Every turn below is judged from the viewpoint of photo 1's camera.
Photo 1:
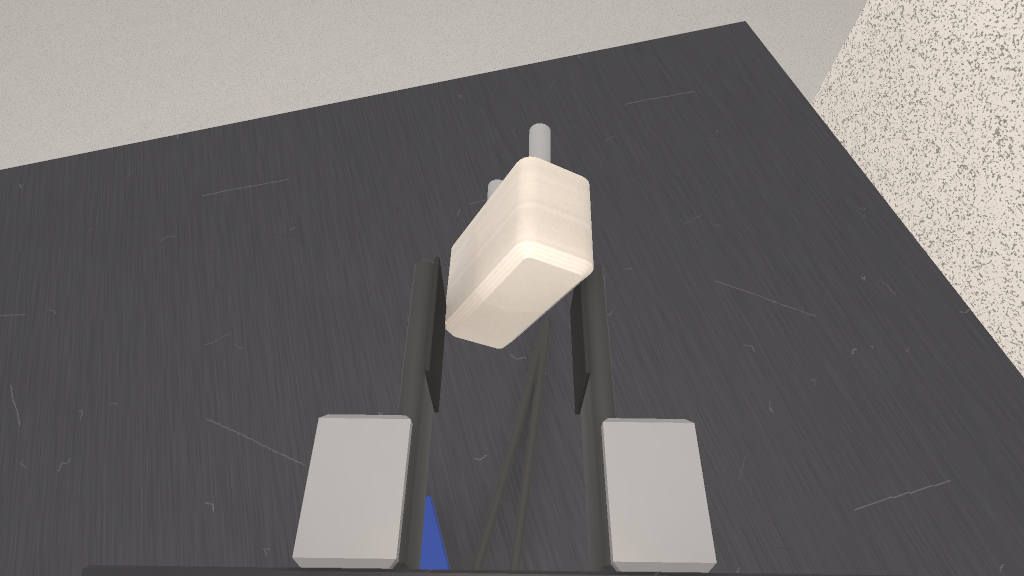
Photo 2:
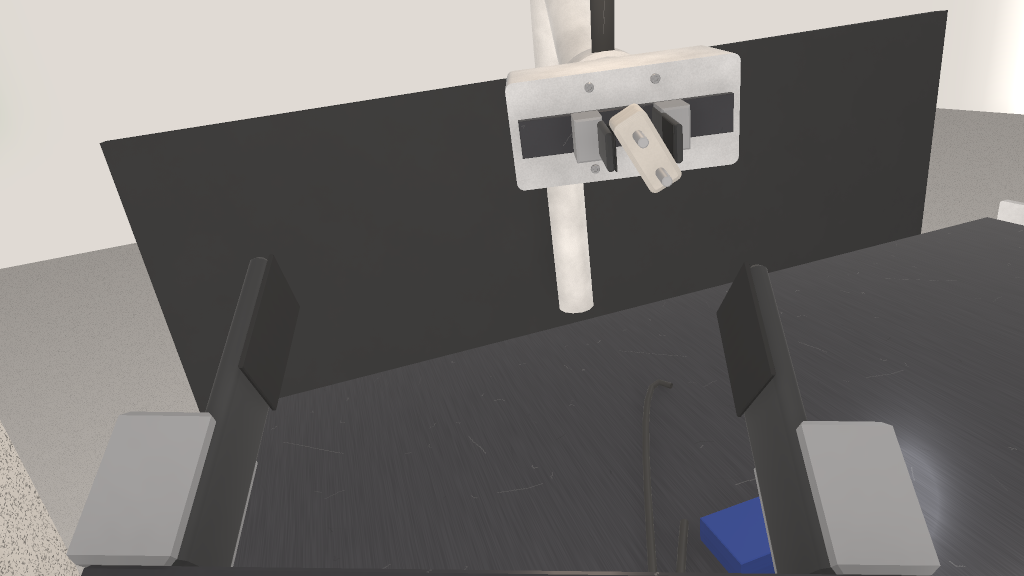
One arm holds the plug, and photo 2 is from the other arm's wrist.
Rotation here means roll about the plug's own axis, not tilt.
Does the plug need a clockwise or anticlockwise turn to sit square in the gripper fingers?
Anticlockwise
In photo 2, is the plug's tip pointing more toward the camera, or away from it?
Toward
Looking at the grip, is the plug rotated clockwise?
Yes
